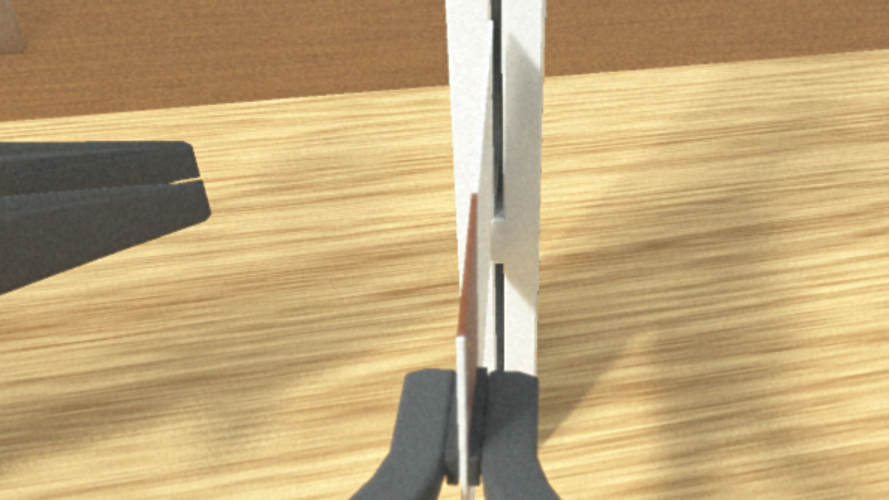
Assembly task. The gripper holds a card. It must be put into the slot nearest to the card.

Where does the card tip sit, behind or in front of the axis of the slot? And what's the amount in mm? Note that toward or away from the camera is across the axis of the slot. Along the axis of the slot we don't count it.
10.3 mm behind

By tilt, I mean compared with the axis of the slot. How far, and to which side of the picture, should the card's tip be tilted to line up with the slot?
1.6° to the right

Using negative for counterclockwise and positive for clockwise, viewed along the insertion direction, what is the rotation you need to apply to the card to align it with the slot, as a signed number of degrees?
-1.7°

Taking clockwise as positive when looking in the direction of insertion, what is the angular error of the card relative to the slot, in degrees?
1.7°

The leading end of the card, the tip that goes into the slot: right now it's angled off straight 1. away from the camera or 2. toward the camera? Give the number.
2

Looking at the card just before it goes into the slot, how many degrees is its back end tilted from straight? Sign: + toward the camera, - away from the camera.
-5.1°

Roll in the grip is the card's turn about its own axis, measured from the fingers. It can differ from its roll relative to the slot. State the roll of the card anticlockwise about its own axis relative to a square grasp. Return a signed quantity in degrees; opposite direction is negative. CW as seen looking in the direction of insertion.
-1.7
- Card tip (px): (489, 152)
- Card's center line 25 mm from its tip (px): (483, 223)
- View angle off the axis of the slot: 22.4 degrees
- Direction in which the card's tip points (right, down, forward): [0.01, -0.73, 0.68]
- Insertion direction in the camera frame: [0.03, -0.67, 0.74]
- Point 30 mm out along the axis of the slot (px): (488, 165)
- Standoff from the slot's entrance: 3.2 mm
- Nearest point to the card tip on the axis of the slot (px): (496, 103)
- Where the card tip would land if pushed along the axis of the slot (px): (490, 145)
